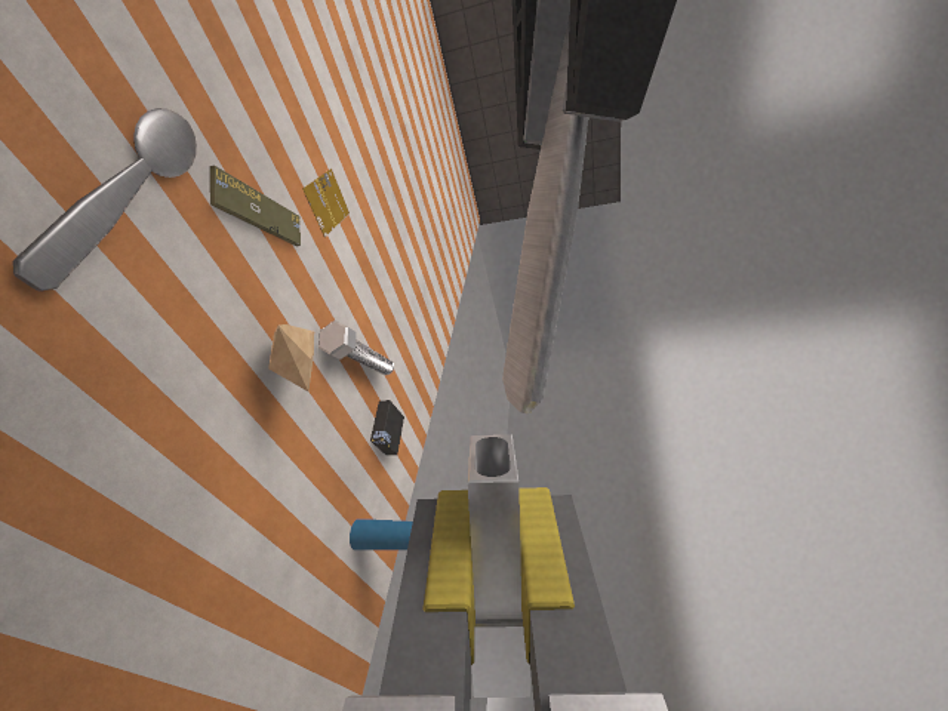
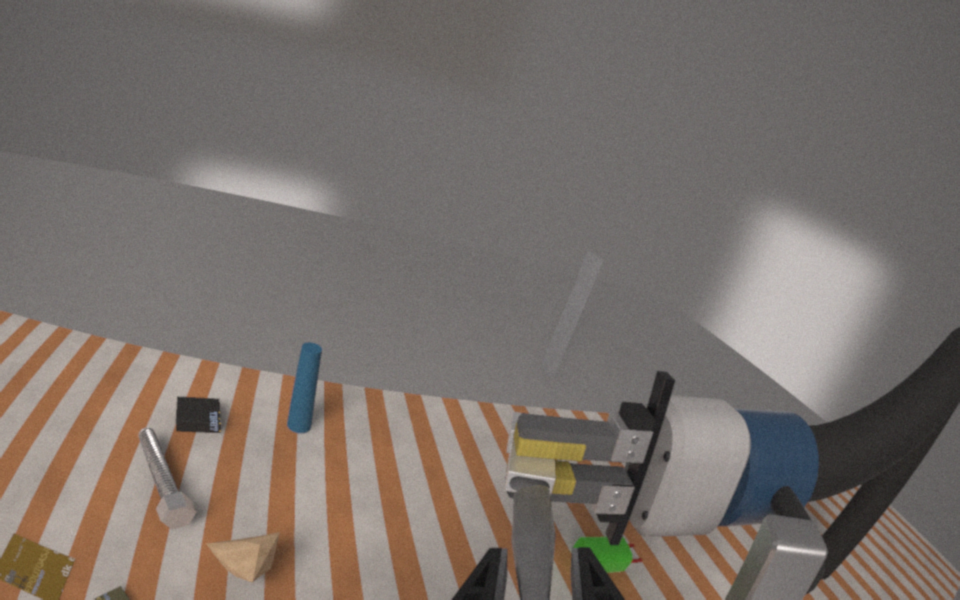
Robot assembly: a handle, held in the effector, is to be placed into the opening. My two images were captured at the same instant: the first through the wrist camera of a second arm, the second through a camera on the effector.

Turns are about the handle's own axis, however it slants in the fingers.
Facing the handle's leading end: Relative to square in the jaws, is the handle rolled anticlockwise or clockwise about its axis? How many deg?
Clockwise, 10°
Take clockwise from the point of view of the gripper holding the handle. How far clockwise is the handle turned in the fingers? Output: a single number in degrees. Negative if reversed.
-10
